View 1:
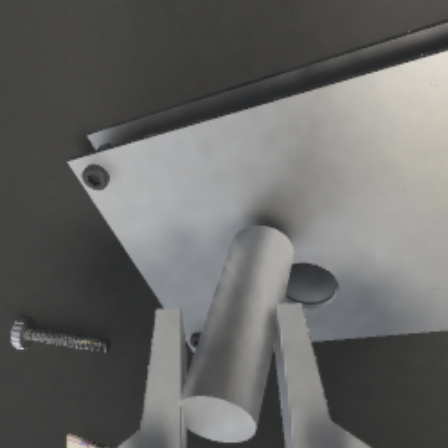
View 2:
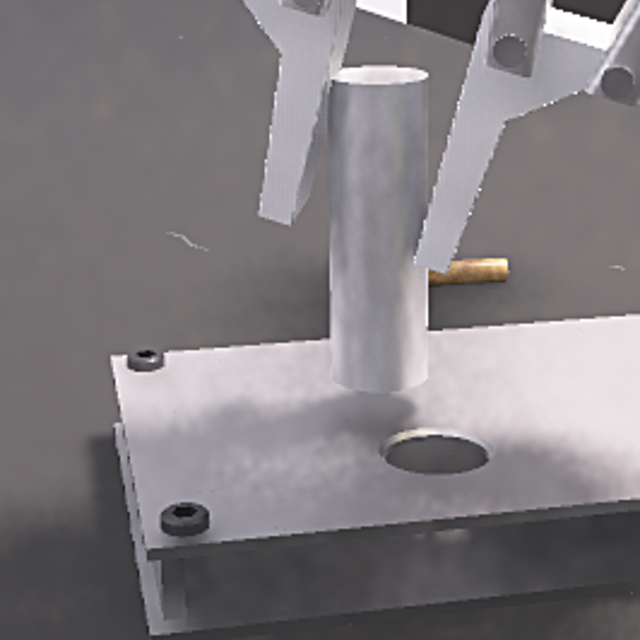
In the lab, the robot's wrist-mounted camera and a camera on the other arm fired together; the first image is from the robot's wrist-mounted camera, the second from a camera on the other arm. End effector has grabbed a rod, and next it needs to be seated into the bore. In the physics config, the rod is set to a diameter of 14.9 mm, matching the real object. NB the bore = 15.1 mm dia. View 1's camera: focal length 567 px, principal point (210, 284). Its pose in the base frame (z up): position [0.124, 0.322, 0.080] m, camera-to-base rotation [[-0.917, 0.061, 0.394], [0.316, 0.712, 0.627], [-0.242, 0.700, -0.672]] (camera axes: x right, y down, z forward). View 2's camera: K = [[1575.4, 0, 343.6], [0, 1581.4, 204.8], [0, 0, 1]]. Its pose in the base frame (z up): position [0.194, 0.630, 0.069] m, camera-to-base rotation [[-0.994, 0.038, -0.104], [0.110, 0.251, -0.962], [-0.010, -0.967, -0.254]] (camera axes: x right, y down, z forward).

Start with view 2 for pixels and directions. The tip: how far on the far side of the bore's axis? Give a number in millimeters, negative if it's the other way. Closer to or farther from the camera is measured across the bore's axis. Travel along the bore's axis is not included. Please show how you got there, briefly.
View 2: tip at (379, 374), bore at (436, 450)
View 1: tip at (262, 250), bore at (306, 286)
Let g be the gap along the axis, d the offset away from view 2's camera, and s the offset to the right in view 2
s ≈ -8.5 mm
In view 2 it looks 11.4 mm out along the axis: 0.92 g + 0.4 d + 0.01 s = 11.4
In view 1 it looks -6.7 mm out along the axis: 0.71 g - 0.69 d - 0.13 s = -6.7
Solving: g = 5.2 mm, d = 16.7 mm
Final answer: 16.7

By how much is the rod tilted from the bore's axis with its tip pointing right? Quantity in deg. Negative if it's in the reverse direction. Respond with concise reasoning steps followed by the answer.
Tip at (379, 374)
30 mm back along its center line: (378, 185)
If it were straight, that would be at (378, 185)
The difference has a component of 0.1 px right
At about 6.69 px/mm, that's 0.1 / 6.69 = 0.0 mm
Its back end leans asin(0.0 / 30) = 0° that way
Final answer: 0

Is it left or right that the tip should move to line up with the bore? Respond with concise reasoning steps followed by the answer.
Tip at (379, 374), bore at (436, 450)
Gap along the axis ≈ 5.3 mm
Pushed straight in, it lands at (379, 406)
Its miss has a component of 56.8 px left
Scale that way ≈ 6.67 px/mm
Offset = 56.8 / 6.67 = 8.5 mm
Final answer: right

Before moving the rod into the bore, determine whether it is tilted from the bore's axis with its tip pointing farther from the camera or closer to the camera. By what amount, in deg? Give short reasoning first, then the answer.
If it were straight, the rod would be seen about 69° from end-on
It's seen about 69° from end-on
Its back end leans 69 - 69 = 0°
Final answer: 0°

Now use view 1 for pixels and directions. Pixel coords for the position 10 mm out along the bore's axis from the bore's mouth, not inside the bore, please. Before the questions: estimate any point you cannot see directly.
(300, 315)

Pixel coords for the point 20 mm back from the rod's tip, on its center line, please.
(245, 312)

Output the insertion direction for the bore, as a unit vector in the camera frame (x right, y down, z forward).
[0.24, -0.70, 0.67]

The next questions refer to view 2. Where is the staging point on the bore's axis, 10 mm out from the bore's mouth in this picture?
(436, 385)

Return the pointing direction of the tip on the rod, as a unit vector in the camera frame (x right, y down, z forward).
[0.01, 0.97, 0.25]

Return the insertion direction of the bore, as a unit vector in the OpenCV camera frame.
[0.01, 0.97, 0.25]

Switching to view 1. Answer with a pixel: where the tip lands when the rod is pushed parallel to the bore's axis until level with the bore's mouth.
(266, 235)

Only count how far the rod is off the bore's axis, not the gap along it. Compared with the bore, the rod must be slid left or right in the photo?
Right

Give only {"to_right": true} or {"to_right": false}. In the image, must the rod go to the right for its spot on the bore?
{"to_right": true}
